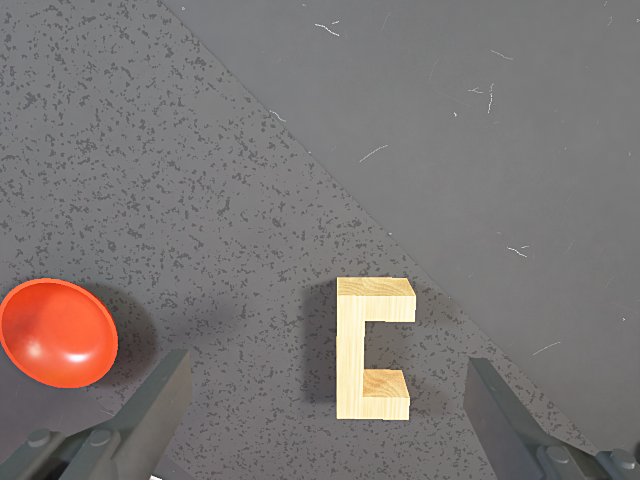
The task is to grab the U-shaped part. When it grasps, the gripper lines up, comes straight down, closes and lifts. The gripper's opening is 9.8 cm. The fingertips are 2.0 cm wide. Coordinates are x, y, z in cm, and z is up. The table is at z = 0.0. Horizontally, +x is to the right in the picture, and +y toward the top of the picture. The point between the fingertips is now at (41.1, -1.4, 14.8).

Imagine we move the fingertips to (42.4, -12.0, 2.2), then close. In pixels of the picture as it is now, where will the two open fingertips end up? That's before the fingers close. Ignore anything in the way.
(279, 401) and (414, 406)

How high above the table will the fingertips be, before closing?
2.2 cm

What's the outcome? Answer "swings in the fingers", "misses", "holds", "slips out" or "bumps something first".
holds

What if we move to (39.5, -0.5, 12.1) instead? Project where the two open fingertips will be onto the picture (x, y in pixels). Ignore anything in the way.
(172, 318) and (407, 324)

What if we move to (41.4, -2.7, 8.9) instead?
(237, 329) and (431, 335)

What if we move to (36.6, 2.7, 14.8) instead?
(48, 264) and (339, 271)

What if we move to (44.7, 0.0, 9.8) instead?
(300, 288) and (511, 293)
